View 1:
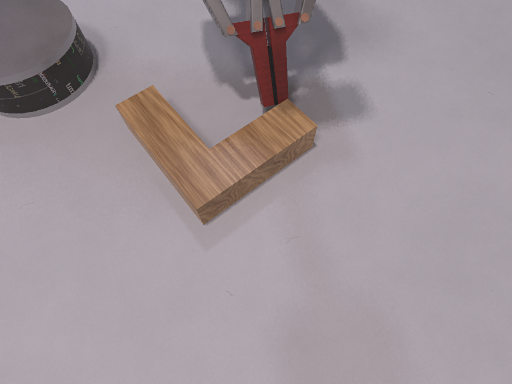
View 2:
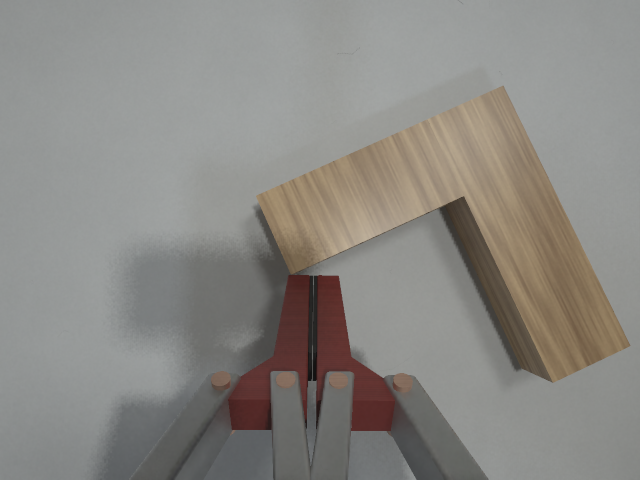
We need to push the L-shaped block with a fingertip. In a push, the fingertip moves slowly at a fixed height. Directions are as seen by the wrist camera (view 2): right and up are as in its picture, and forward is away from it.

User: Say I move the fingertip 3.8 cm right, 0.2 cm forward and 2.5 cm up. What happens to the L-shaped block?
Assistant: It slides, and turns clockwise by about 10° (seen from above).

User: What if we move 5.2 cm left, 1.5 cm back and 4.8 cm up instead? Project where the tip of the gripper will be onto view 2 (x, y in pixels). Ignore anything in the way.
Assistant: (134, 130)
